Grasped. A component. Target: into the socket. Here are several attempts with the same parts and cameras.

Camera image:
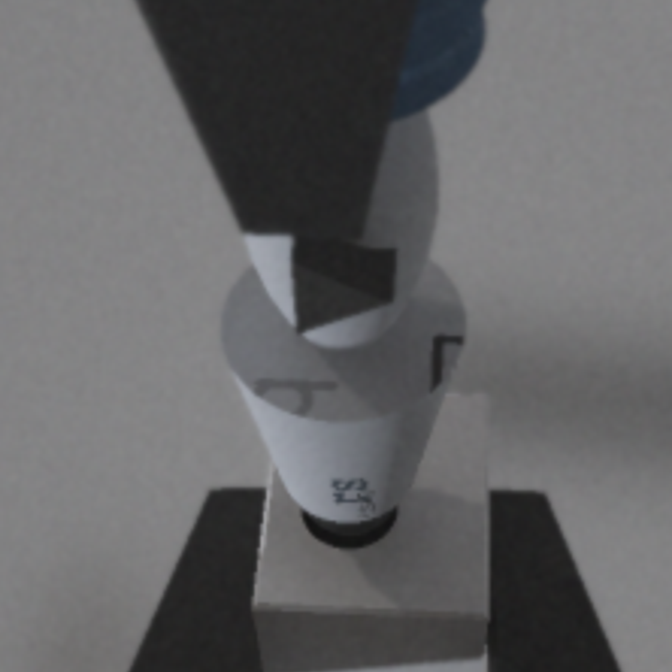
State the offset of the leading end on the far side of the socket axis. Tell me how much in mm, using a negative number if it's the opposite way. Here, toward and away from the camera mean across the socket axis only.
0.0
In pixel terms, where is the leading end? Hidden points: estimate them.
(350, 506)
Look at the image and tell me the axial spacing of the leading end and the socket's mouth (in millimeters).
0.2

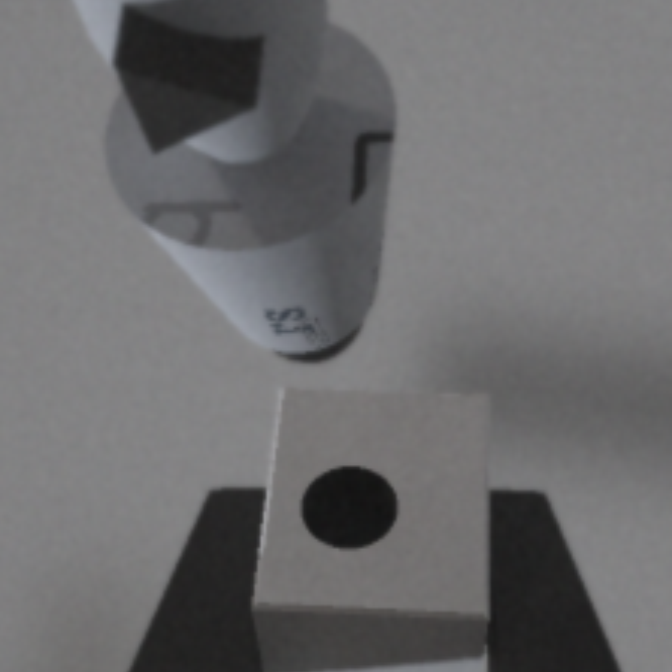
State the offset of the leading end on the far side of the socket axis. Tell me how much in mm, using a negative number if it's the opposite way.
4.4
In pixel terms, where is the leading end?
(315, 328)
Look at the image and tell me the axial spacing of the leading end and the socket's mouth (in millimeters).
22.0
